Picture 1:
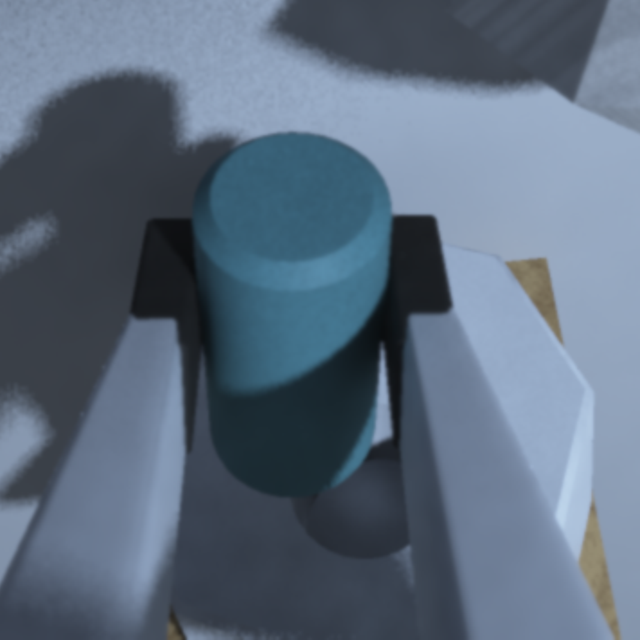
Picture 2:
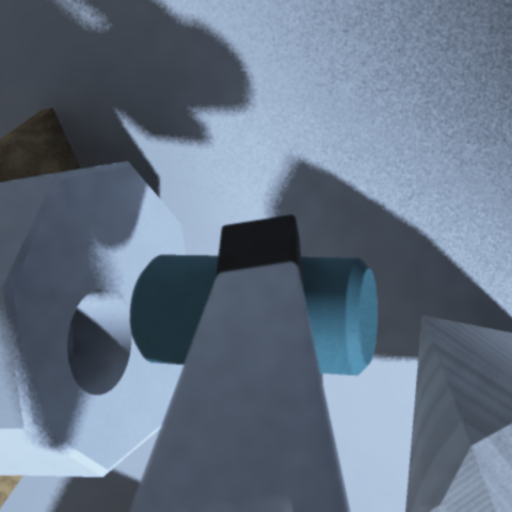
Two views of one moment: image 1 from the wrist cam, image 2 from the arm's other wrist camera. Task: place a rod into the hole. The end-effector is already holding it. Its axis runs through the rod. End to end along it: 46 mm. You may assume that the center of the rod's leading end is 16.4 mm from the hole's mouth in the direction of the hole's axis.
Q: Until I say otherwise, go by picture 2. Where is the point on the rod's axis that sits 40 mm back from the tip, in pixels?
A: (339, 314)

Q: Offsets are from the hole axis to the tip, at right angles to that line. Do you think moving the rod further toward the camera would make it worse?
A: Yes

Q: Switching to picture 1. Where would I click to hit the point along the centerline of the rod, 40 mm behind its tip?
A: (292, 228)

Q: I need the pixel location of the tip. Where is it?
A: (293, 424)

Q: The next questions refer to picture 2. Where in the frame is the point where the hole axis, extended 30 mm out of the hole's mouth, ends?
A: (222, 333)

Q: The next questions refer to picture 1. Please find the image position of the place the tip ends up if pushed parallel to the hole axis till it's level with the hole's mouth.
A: (310, 484)

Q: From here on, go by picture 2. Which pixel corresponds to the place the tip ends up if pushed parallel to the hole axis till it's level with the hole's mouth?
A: (86, 312)

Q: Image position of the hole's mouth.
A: (101, 341)

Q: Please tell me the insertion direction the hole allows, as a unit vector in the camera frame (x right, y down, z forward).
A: [-0.92, 0.17, 0.35]

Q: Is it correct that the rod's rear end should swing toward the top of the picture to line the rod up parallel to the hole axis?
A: Yes

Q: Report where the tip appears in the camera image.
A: (151, 307)

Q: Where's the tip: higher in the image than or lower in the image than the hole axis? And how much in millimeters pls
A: Higher, 6 mm

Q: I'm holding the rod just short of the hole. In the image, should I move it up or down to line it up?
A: down

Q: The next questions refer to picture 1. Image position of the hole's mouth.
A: (367, 476)

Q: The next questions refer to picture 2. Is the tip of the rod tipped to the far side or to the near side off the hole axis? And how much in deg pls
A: Near side, 6.2°
